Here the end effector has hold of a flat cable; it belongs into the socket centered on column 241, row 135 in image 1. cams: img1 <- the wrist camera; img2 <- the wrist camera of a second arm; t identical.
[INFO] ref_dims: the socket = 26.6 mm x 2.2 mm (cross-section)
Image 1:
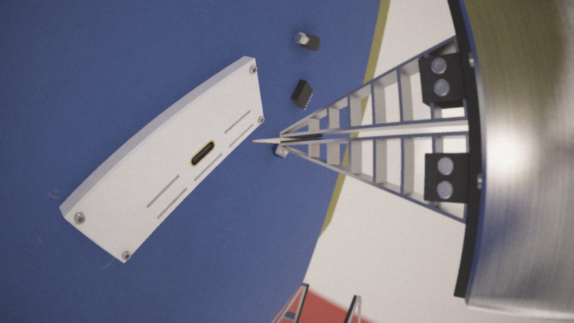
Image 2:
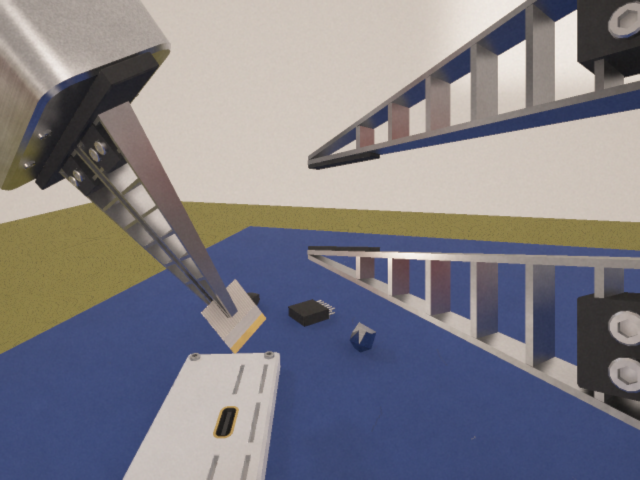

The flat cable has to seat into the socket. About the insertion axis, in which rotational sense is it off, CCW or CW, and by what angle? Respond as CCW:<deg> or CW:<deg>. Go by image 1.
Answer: CW:39.6
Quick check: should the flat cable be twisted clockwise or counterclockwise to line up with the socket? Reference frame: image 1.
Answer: counterclockwise
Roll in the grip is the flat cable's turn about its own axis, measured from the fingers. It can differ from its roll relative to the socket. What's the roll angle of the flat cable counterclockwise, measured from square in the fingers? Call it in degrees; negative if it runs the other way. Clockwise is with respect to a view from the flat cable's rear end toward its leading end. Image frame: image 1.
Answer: 0.0
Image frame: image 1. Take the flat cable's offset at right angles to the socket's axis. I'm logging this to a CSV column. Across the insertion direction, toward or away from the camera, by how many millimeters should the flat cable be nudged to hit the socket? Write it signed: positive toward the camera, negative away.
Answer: -4
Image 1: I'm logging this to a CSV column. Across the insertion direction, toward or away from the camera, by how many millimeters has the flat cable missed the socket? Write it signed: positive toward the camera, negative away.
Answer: 4
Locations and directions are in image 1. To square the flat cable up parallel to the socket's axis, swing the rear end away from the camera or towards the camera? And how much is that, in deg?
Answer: 27.6° away
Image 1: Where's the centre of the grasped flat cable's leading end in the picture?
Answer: (269, 142)
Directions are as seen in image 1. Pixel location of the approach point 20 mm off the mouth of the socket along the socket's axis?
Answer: (264, 145)
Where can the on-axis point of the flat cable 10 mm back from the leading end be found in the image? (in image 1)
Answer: (279, 141)
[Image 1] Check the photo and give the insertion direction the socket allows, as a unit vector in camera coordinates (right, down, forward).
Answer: [-0.83, -0.39, 0.40]
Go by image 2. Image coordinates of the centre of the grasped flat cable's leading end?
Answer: (250, 335)
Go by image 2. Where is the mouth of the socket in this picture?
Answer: (263, 377)
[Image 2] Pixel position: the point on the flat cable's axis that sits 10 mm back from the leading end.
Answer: (239, 321)
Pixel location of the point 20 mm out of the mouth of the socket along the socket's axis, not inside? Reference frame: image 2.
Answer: (261, 344)
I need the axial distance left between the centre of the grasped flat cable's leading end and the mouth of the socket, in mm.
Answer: 25
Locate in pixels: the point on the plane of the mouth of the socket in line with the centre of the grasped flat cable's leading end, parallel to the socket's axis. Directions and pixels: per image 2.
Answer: (253, 377)
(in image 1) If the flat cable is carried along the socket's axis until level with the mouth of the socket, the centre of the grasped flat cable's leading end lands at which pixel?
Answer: (240, 129)
